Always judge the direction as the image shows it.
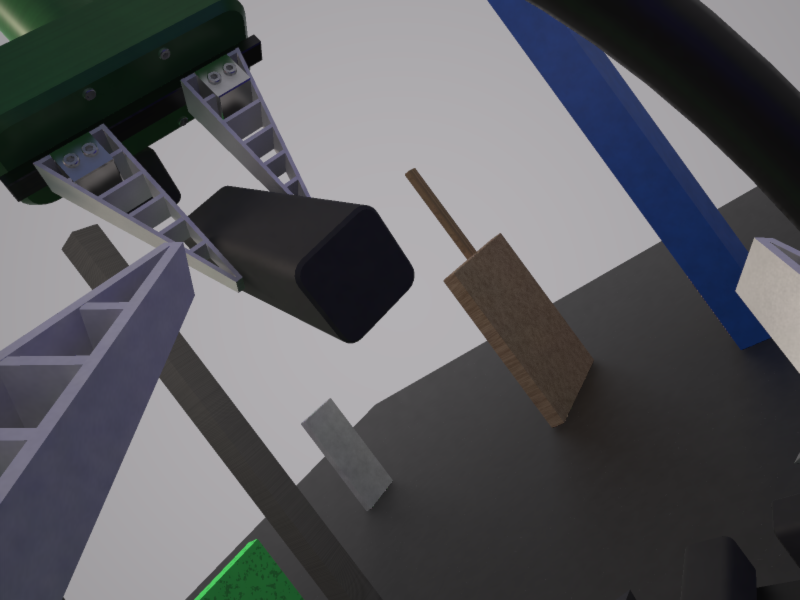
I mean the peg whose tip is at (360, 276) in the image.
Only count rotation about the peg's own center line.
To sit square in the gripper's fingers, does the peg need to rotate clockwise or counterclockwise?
clockwise
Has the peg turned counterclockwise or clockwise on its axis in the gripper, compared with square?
counterclockwise
